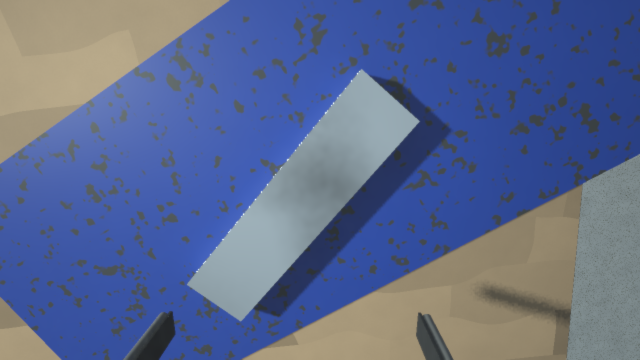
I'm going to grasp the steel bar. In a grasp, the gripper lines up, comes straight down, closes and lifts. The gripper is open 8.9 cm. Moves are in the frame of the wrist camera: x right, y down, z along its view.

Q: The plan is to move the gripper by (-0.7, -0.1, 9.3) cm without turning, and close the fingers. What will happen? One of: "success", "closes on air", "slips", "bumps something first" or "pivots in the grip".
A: bumps something first

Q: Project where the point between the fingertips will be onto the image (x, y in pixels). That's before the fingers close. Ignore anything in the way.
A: (297, 256)

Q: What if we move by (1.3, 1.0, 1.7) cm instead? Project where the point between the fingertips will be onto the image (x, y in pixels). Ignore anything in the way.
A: (329, 326)

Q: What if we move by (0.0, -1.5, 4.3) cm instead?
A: (302, 253)

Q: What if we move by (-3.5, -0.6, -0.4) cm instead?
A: (196, 310)
